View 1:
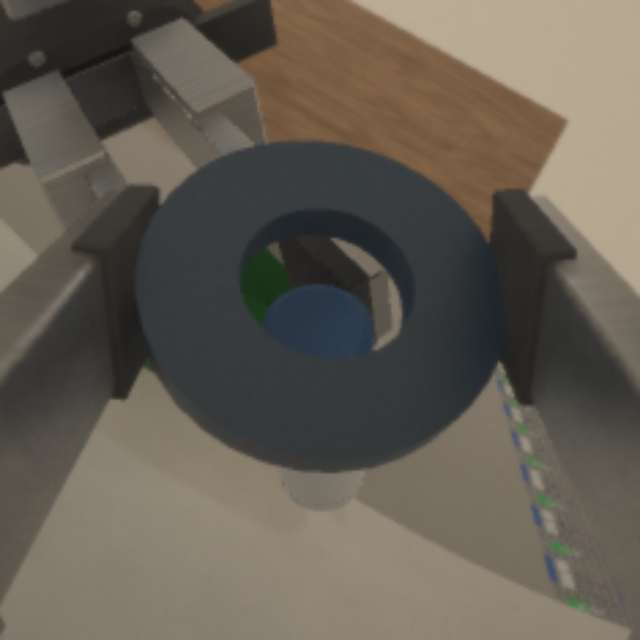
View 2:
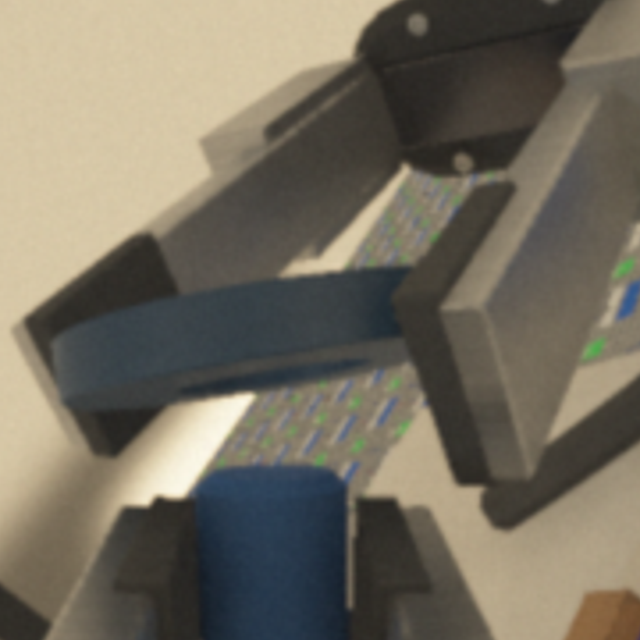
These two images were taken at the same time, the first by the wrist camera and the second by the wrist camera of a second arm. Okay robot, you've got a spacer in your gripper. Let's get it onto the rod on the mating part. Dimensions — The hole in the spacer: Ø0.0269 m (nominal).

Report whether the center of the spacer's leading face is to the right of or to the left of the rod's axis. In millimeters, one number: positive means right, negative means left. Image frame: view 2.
1

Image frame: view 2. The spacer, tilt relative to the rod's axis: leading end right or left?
Right

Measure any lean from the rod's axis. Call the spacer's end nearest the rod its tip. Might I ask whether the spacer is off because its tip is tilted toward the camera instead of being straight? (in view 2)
Yes

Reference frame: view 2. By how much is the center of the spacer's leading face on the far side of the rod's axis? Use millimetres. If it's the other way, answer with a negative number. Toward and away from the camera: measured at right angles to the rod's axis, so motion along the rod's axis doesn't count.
2

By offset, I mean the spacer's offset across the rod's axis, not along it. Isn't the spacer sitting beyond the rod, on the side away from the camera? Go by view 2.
Yes
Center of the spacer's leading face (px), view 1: [319, 303]
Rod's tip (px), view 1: [317, 327]
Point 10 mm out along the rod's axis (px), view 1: [316, 300]
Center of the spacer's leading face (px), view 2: [273, 378]
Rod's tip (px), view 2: [271, 471]
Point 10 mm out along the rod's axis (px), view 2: [269, 396]
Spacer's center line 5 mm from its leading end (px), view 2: [267, 341]
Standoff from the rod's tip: 12 mm
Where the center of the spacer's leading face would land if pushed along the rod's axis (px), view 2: [276, 469]
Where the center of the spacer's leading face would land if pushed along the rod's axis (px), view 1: [320, 336]
